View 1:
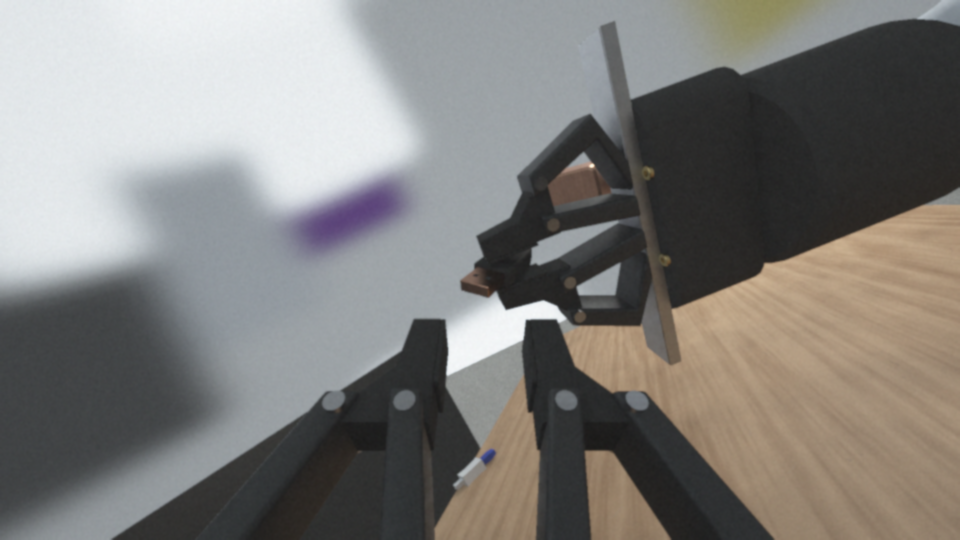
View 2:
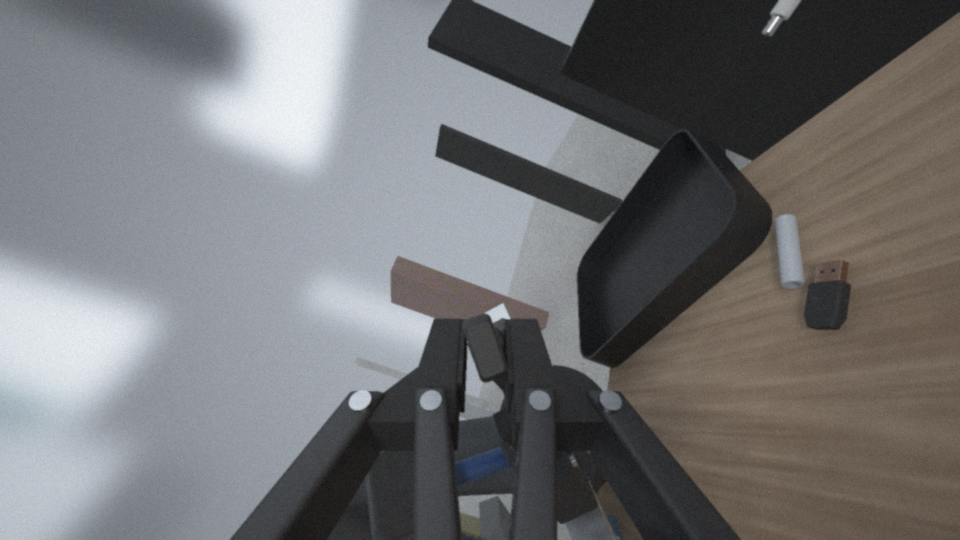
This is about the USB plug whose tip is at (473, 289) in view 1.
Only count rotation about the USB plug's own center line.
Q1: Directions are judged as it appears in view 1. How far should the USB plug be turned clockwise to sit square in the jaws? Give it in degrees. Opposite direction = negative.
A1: -19.0
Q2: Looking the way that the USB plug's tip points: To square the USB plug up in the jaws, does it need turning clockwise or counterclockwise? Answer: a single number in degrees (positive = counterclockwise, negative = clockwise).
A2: -19.0
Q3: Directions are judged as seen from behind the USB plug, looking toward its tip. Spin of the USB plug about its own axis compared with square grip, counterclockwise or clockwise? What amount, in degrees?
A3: 19.0° counterclockwise
